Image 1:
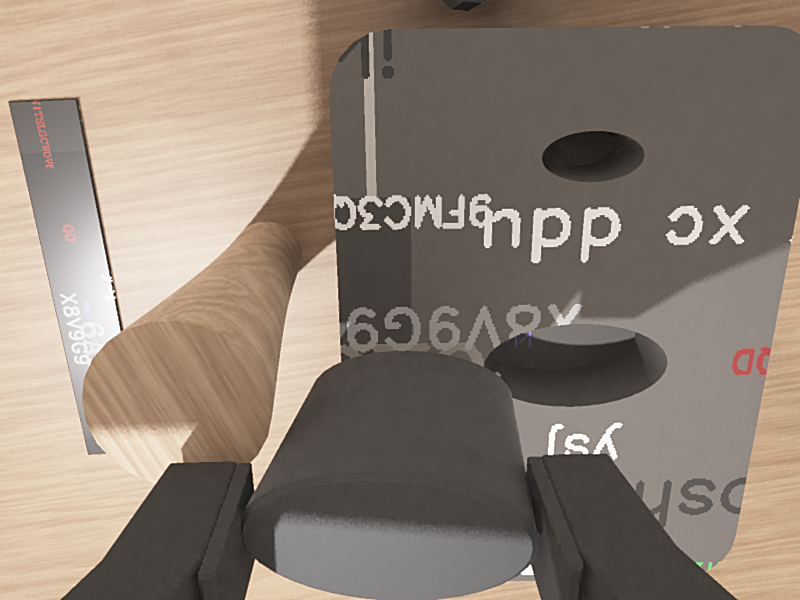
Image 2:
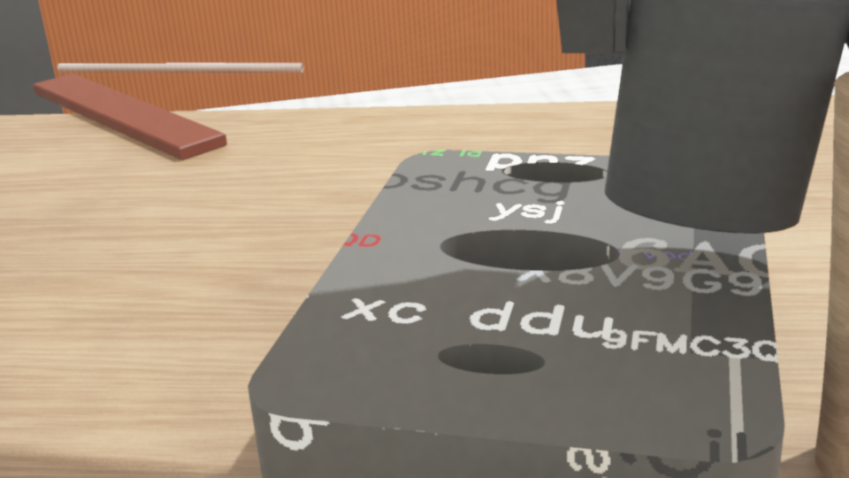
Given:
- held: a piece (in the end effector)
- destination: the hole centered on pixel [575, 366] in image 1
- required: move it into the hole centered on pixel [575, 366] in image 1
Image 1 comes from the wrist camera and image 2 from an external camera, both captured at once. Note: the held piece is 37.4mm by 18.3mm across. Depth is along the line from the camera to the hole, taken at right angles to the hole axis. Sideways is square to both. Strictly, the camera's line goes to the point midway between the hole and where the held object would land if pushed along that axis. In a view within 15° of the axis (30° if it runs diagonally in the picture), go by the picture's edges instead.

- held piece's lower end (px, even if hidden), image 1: (410, 395)
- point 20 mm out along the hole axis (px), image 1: (606, 415)
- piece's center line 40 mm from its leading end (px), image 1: (389, 518)
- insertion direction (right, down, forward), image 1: [-0.02, -0.34, 0.94]
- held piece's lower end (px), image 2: (699, 208)
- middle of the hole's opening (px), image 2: (528, 249)
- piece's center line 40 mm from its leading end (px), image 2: (738, 10)
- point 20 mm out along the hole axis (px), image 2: (526, 160)
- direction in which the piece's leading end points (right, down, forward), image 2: [-0.03, 0.85, 0.52]
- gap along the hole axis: 11 mm
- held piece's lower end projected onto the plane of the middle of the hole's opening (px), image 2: (696, 259)
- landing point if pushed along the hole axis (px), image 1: (408, 369)

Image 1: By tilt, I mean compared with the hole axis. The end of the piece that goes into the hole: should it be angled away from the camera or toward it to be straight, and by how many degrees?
Toward the camera, 6°

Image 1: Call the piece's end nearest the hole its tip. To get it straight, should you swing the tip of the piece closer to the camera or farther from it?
closer

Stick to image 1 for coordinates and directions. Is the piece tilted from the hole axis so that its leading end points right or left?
right

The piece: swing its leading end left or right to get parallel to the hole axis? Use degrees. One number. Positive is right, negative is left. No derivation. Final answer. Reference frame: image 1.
-4

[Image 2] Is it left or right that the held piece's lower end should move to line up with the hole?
left

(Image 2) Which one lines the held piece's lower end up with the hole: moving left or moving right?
left
